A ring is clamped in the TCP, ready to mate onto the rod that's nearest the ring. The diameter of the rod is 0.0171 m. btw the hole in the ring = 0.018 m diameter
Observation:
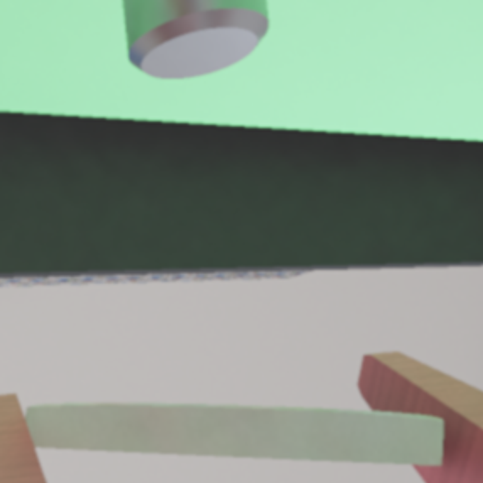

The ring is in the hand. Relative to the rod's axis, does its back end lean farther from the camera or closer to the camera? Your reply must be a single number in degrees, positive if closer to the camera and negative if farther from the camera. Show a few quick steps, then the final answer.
If it were straight, the ring would be seen about 90° from end-on
It's seen about 88° from end-on
Its back end leans 90 - 88 = 2° closer to the camera, so its leading end points farther from the camera
Answer: 2
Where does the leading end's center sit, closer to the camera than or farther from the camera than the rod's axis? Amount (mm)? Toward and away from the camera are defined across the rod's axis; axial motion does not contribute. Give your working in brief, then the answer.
Leading end at (220, 414), rod at (198, 55)
Gap along the axis ≈ 44.7 mm
Pushed straight on, it lands at (185, 58)
Its miss has a component of 0.3 px farther from the camera
Scale that way ≈ 3.18 px/mm
Offset = 0.3 / 3.18 = 0.1 mm
Answer: 0.1 mm farther
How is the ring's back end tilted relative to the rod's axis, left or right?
left
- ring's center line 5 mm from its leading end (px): (218, 454)
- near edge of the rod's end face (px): (196, 31)
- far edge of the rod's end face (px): (200, 76)
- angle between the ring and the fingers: 58°
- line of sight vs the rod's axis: 68°
